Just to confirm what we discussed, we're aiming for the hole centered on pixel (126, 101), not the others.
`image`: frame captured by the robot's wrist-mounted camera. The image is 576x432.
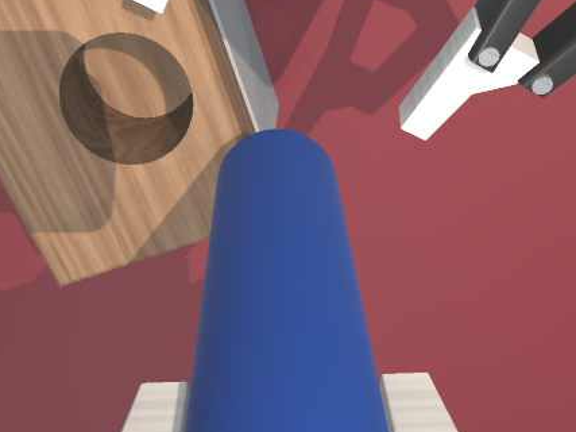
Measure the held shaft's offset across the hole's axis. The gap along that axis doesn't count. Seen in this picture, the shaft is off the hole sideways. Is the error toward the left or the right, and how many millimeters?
Toward the right, 39.2 mm

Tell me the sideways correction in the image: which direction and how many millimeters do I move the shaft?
Left, 39.2 mm

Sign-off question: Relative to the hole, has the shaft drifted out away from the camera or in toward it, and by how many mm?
Out away from the camera, 13.5 mm

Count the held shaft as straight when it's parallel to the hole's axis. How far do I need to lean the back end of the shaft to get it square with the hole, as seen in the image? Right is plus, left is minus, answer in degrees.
2°
